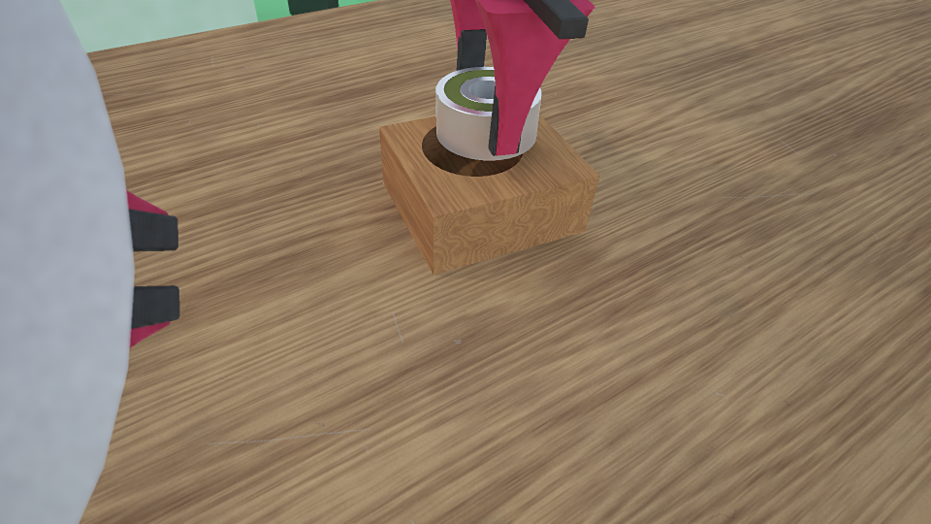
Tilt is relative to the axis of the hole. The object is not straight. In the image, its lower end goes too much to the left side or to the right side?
right
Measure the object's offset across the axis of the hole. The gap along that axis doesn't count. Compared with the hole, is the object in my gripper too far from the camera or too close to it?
It's too far from the camera.
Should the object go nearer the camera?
Yes
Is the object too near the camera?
No
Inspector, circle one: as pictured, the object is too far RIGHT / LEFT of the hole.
Right
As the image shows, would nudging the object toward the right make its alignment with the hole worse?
Yes
